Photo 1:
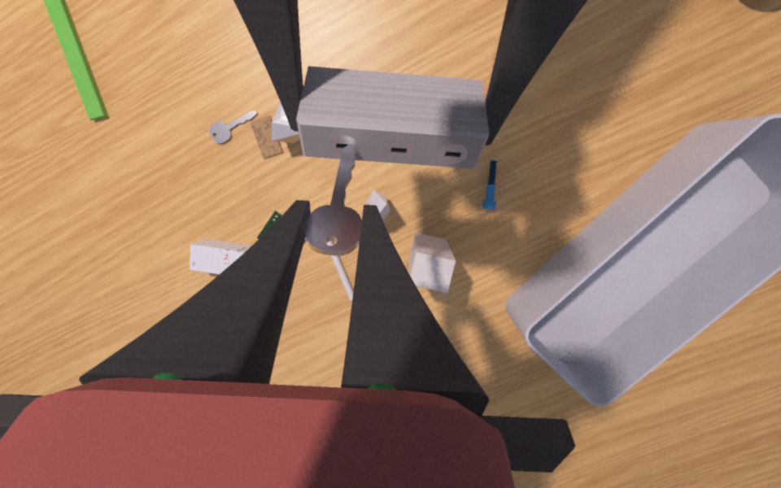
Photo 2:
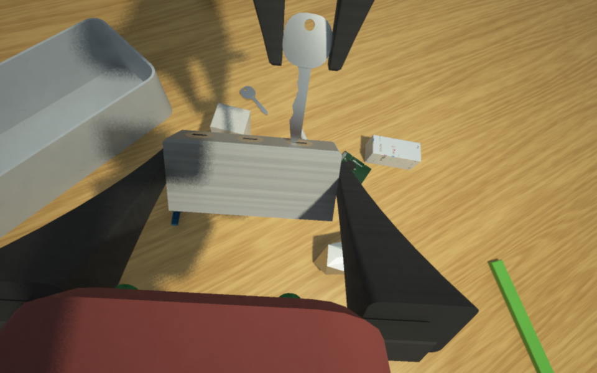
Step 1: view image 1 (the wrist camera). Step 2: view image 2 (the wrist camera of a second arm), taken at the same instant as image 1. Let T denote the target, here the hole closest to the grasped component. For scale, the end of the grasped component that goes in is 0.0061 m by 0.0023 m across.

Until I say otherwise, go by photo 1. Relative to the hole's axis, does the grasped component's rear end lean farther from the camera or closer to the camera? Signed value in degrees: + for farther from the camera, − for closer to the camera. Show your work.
If it were straight, the grasped component would be seen about 47° from end-on
It's seen about 44° from end-on
Its rear end leans 47 - 44 = 3° closer to the camera, so its tip points farther from the camera
Answer: -3
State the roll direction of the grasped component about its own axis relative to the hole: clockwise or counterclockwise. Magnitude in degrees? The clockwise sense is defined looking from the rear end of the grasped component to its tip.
0 degrees
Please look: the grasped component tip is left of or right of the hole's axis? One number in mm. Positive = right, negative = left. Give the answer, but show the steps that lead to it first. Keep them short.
Tip at (351, 146), hole at (344, 146)
Gap along the axis ≈ 0.3 mm
Pushed straight in, it lands at (351, 146)
Its miss has a component of 7.1 px right
Scale that way ≈ 2.48 px/mm
Offset = 7.1 / 2.48 = 2.9 mm
Answer: 2.9
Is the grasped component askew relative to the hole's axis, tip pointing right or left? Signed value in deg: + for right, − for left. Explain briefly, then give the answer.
Tip at (351, 146)
50 mm back along its center line: (329, 250)
If it were straight, that would be at (338, 255)
The difference has a component of 9.2 px left
At about 2.97 px/mm, that's 9.2 / 2.97 = 3.1 mm
Its rear end leans asin(3.1 / 50) = 4° that way, so its tip points right
Answer: 4
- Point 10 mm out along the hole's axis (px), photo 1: (341, 164)
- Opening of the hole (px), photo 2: (299, 142)
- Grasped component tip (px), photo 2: (293, 141)
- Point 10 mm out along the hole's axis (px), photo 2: (301, 120)
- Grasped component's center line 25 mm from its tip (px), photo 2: (301, 84)
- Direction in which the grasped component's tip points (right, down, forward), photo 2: [-0.14, 0.90, 0.41]
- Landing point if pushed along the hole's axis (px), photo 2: (293, 142)
